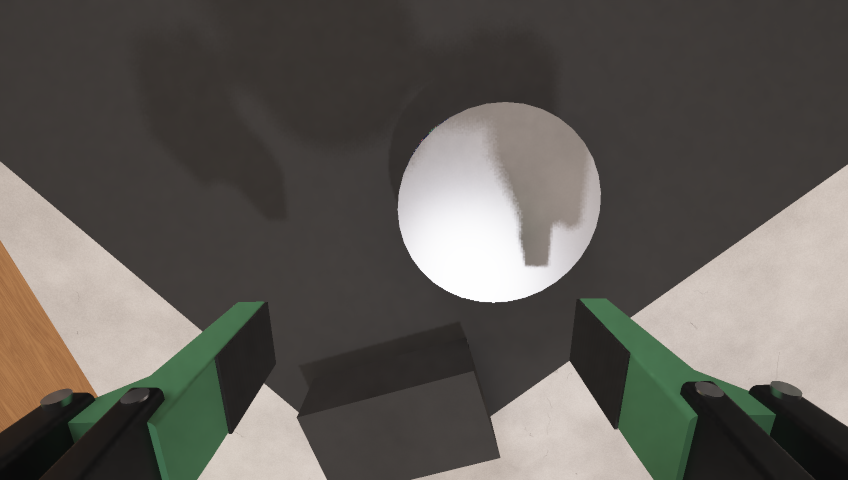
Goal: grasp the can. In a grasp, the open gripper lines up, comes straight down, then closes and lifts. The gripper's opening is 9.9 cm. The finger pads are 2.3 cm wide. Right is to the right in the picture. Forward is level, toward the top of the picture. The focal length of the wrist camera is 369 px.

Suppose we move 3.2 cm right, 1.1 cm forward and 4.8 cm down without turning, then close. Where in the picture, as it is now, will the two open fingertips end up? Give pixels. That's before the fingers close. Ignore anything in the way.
[383, 255] and [604, 253]

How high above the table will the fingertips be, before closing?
3.0 cm

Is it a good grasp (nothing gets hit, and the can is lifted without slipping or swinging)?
Yes.
